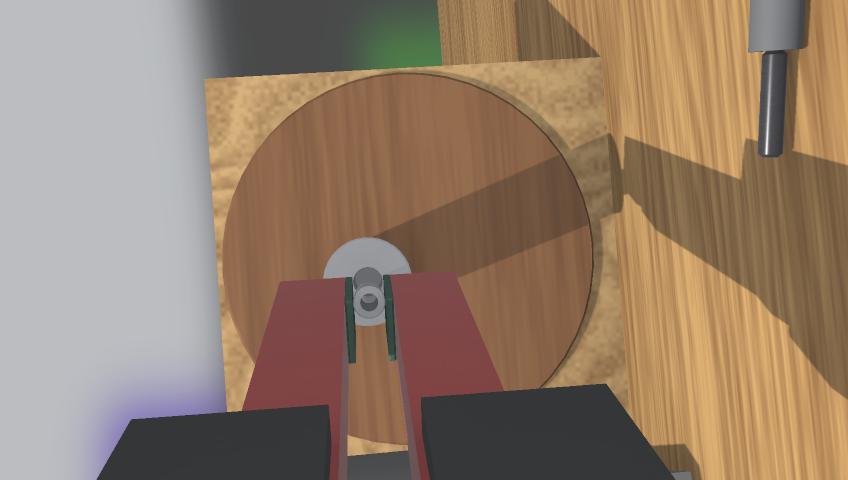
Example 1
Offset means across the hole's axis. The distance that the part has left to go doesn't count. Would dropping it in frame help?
No

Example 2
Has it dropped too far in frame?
Yes

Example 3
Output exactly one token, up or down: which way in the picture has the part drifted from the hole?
down
